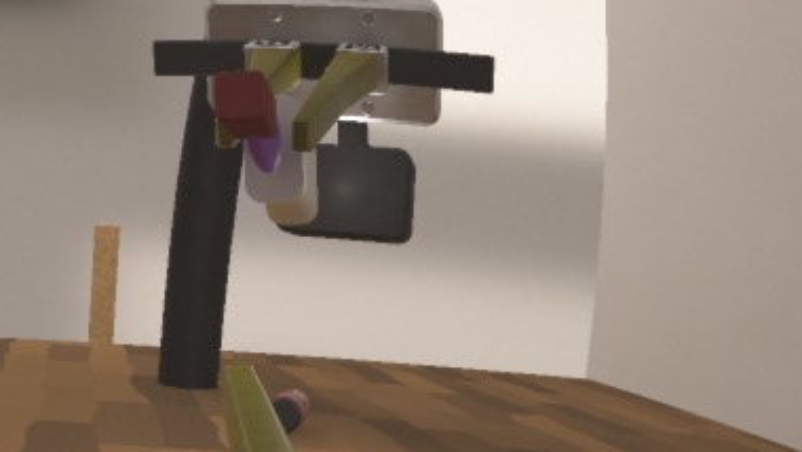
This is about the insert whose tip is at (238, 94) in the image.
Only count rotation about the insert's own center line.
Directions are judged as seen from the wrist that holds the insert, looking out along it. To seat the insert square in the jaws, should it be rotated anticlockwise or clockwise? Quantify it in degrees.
5.7° anticlockwise
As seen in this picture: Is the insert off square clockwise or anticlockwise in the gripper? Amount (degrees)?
5.7° anticlockwise
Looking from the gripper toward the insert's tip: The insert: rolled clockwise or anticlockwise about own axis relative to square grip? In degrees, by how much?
5.7° clockwise
